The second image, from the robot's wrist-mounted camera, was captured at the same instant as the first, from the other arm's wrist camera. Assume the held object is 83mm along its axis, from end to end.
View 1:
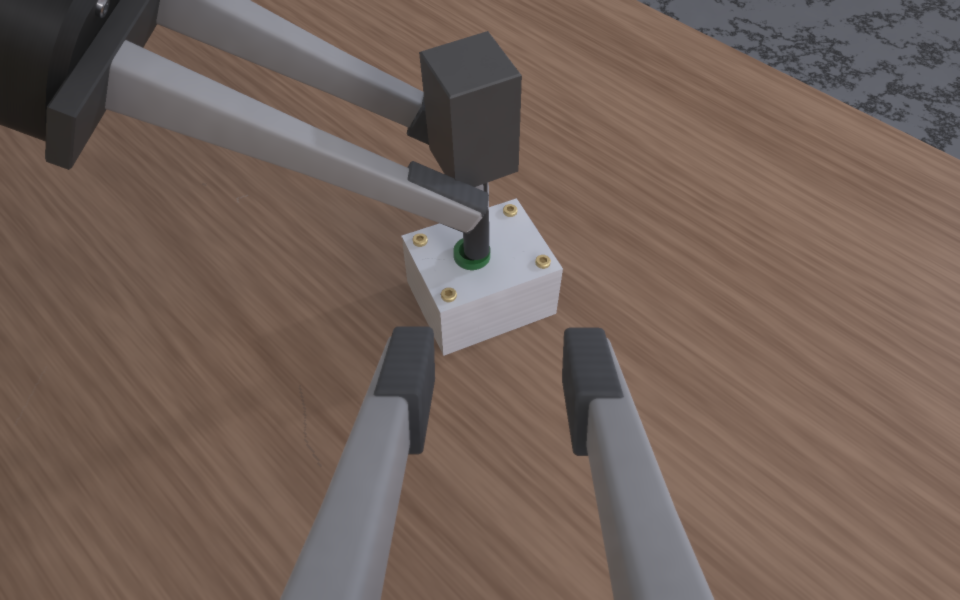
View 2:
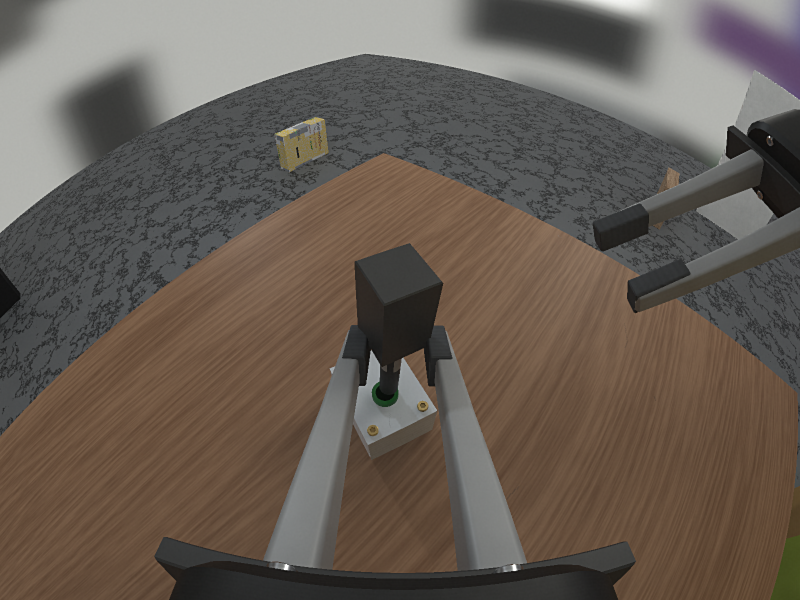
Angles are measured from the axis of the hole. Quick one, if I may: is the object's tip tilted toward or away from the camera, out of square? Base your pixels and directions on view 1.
Away
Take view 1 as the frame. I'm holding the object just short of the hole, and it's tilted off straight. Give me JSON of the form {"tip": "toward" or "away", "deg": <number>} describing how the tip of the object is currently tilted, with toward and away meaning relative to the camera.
{"tip": "away", "deg": 3}
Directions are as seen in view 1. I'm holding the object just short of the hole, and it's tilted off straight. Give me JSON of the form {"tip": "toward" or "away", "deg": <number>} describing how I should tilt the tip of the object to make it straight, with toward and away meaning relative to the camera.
{"tip": "toward", "deg": 3}
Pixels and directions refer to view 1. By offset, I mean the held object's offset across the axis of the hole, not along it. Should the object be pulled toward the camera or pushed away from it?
pushed
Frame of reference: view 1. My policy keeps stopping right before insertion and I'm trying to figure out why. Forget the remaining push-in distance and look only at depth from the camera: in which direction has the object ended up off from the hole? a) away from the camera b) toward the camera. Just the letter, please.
b
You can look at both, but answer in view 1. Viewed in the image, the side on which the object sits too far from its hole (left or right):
Right
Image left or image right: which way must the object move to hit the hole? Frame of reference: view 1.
Image left
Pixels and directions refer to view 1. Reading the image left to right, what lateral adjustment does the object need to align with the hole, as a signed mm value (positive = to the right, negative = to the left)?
-1.8 mm
